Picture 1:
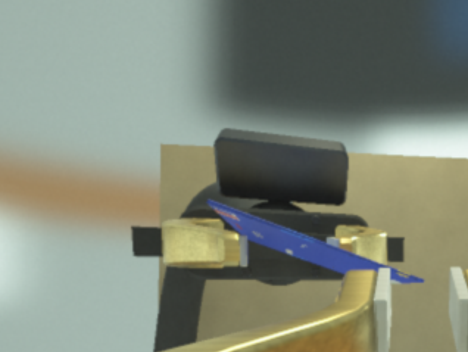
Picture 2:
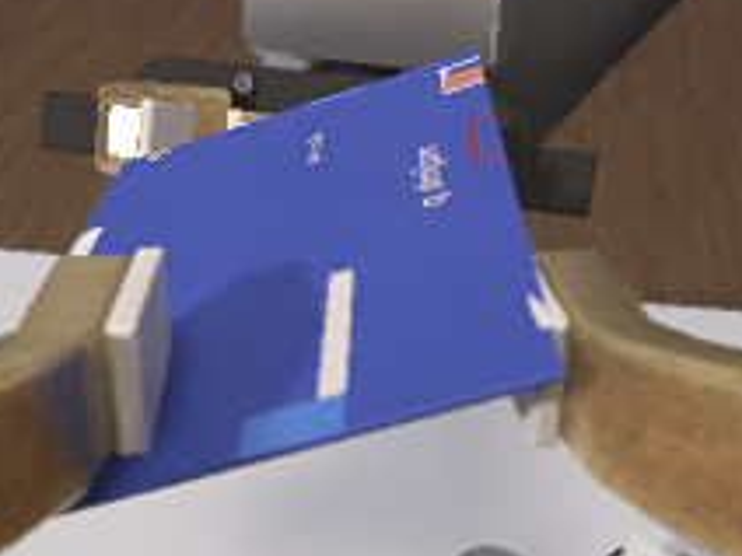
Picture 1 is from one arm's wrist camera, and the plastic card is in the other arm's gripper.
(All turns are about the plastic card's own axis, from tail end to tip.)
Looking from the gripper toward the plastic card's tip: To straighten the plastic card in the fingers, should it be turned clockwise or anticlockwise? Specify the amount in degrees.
19° clockwise
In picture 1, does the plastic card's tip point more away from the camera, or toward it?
toward
